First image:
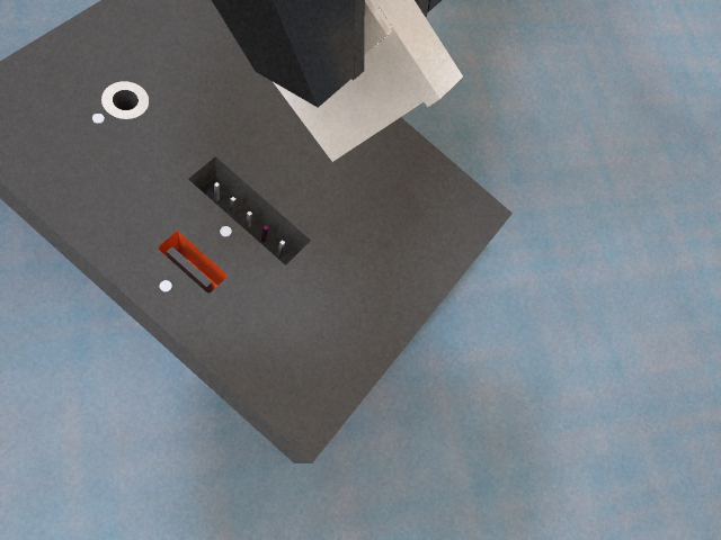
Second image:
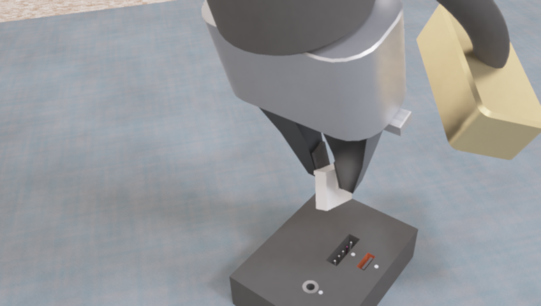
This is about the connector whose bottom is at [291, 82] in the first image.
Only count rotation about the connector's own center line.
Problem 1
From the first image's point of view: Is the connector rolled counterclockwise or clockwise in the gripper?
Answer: Clockwise

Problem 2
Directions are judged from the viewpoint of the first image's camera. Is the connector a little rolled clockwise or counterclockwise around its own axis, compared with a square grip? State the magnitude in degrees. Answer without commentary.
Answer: Clockwise, 3.0 deg

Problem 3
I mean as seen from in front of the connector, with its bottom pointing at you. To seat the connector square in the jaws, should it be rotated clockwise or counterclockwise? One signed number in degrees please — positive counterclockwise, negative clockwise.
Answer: -3.0

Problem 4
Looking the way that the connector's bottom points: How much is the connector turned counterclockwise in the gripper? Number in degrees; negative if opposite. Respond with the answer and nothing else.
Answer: -3.0
